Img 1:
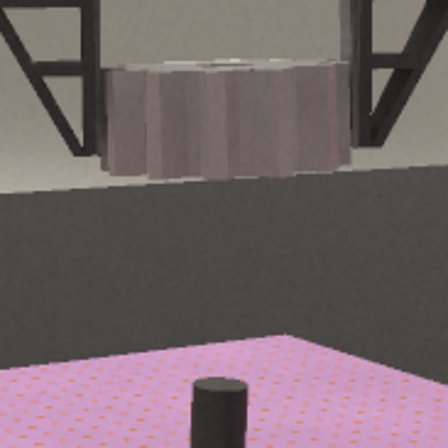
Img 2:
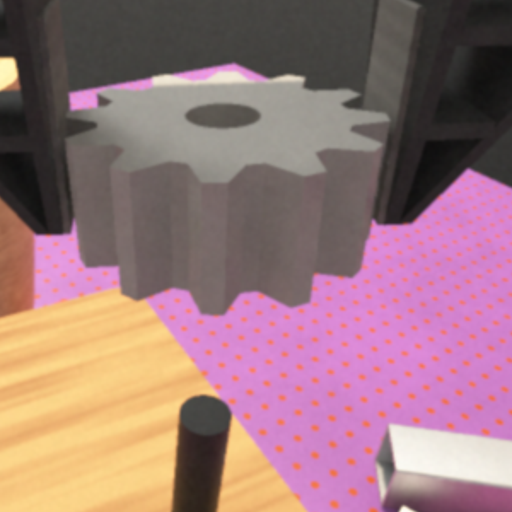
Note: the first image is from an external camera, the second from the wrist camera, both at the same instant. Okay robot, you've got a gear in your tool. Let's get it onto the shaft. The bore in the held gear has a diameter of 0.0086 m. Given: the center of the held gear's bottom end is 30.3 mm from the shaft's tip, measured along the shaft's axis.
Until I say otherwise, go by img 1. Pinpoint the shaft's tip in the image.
(220, 384)
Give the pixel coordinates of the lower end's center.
(226, 167)
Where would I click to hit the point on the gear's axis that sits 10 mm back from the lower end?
(224, 97)
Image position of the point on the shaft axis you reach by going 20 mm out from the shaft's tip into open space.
(227, 243)
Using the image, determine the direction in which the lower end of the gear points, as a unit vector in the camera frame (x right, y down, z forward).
[0.03, 1.00, -0.05]
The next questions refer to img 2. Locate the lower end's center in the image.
(220, 230)
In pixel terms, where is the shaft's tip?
(205, 414)
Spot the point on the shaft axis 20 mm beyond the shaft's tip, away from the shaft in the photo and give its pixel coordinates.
(217, 310)
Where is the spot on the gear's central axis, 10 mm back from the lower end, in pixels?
(221, 154)
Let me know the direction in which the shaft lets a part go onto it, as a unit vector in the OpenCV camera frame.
[-0.04, 0.80, 0.60]
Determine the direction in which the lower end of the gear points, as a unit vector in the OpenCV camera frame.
[0.03, 0.83, 0.56]
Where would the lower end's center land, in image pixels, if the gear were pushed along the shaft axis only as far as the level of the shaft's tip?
(201, 397)
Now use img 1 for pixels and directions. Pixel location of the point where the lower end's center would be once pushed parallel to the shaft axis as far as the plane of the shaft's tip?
(216, 378)
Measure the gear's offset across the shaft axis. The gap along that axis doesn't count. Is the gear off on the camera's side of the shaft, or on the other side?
the other side
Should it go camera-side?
Yes.
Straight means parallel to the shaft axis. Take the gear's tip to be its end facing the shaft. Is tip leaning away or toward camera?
toward
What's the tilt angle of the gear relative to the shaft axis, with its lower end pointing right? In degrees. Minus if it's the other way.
4
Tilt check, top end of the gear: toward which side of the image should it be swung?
Right
